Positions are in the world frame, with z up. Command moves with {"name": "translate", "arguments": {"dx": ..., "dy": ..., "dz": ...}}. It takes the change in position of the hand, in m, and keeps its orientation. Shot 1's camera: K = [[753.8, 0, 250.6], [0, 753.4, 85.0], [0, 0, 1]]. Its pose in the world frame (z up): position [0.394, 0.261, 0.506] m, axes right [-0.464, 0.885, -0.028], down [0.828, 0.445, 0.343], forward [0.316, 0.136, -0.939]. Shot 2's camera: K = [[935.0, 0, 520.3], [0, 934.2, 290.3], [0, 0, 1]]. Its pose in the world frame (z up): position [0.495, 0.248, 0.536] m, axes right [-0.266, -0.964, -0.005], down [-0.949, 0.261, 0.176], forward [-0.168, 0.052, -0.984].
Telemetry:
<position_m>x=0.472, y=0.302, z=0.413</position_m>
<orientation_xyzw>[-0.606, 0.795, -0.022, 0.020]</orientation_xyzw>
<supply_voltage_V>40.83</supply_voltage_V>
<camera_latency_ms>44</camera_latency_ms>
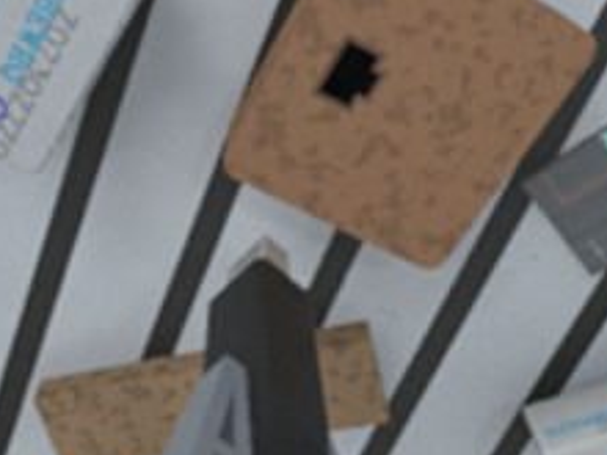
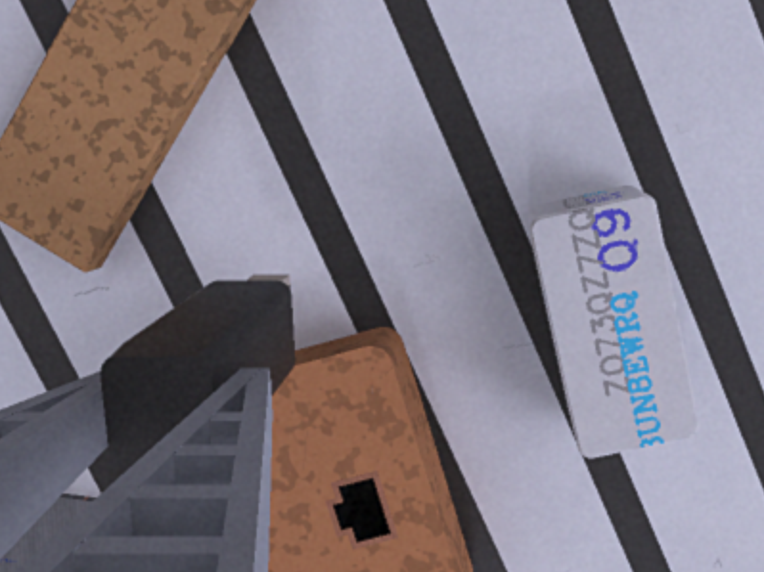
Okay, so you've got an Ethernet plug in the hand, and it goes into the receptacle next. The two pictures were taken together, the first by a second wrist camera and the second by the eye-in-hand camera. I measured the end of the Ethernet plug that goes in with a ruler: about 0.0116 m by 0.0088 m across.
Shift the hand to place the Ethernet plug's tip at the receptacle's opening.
{"name": "translate", "arguments": {"dx": -0.044, "dy": -0.003, "dz": -0.004}}
